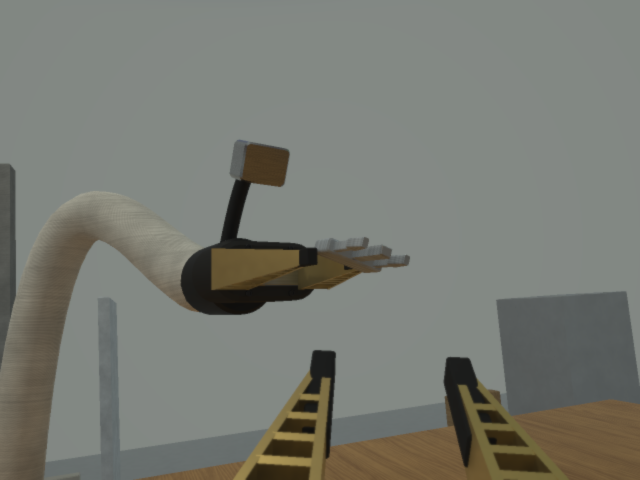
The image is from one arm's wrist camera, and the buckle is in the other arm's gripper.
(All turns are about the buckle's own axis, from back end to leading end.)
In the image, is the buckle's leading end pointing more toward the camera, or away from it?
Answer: Toward

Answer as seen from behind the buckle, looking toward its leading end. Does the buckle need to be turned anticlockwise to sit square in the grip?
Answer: No

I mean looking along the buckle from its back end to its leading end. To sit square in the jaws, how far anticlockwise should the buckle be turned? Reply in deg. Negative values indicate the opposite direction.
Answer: -17
